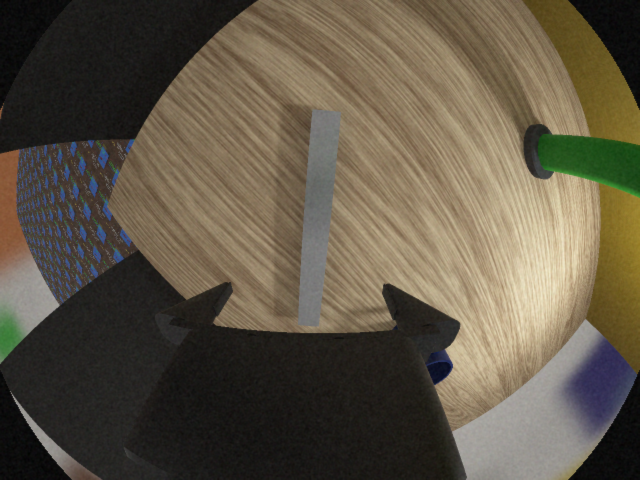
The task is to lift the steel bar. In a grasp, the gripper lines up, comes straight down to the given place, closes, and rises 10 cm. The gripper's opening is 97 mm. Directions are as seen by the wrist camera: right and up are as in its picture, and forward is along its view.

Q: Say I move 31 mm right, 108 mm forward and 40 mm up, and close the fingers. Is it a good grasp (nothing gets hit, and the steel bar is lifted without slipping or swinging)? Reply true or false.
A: true

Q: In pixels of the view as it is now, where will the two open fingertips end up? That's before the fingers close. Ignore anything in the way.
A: (295, 231) and (381, 231)

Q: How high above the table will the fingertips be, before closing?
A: 12 mm

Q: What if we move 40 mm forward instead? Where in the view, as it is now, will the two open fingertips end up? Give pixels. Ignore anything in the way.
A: (250, 276) and (368, 277)

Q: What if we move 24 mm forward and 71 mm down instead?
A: (251, 361) and (368, 364)

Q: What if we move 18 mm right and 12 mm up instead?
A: (256, 269) and (408, 268)

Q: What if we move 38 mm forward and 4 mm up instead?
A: (249, 272) and (369, 273)
